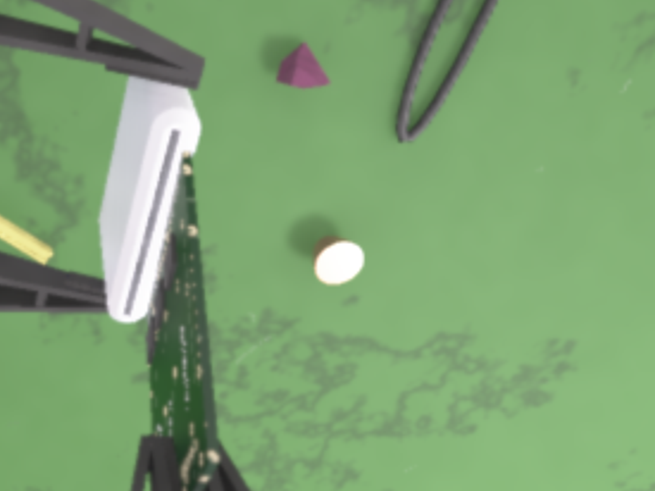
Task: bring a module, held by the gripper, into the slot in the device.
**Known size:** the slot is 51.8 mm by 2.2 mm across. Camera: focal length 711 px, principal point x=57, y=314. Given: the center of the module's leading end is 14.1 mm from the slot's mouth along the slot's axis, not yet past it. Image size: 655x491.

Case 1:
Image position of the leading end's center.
x=165, y=241
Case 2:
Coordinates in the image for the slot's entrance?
x=149, y=232
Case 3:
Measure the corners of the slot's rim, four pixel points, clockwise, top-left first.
x=171, y=128, x=181, y=130, x=130, y=316, x=122, y=315
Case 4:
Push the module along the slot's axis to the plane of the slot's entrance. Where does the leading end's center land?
x=157, y=204
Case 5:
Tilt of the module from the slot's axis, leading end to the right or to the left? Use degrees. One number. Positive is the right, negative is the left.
+7
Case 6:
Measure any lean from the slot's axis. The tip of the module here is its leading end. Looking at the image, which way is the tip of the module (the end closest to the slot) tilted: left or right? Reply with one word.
right
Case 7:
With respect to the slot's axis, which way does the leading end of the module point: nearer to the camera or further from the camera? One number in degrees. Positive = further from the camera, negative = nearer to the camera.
-14
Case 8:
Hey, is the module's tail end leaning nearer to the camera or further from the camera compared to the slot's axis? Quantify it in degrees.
further, 14°
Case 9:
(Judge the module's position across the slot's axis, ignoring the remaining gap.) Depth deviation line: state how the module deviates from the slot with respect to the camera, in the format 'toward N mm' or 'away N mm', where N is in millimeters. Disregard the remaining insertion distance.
toward 7.0 mm
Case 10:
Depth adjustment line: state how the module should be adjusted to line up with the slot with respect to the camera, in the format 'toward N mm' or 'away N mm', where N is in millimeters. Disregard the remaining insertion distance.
away 7.0 mm
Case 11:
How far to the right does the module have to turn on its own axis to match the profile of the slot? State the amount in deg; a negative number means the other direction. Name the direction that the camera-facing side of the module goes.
+7
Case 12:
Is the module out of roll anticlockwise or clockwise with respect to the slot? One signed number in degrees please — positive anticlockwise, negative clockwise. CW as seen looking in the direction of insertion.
+7
